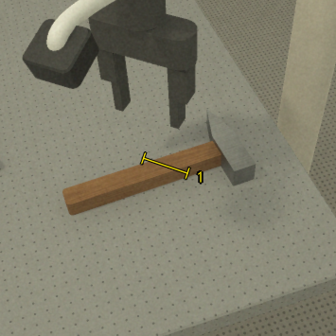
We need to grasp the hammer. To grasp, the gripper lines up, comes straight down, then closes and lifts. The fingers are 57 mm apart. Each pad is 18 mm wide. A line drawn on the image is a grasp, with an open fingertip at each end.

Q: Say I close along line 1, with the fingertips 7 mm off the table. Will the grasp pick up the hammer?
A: No
